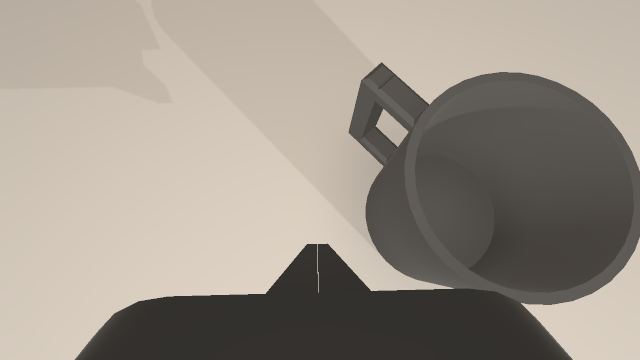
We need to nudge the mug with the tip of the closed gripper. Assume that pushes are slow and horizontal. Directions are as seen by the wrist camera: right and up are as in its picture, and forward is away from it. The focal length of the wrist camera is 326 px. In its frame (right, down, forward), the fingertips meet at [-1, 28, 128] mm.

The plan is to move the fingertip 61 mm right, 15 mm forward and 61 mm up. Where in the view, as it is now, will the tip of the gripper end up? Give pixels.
[455, 103]

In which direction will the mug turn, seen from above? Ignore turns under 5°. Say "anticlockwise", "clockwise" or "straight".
clockwise

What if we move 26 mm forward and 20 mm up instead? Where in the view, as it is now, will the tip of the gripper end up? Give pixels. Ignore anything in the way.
[317, 195]

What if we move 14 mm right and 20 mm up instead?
[351, 199]

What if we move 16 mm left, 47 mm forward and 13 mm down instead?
[287, 256]

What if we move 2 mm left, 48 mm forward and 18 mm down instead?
[314, 265]

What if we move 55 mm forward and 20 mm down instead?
[318, 265]

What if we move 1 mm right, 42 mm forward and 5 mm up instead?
[319, 222]

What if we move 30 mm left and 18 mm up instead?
[242, 203]

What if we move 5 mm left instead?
[305, 250]
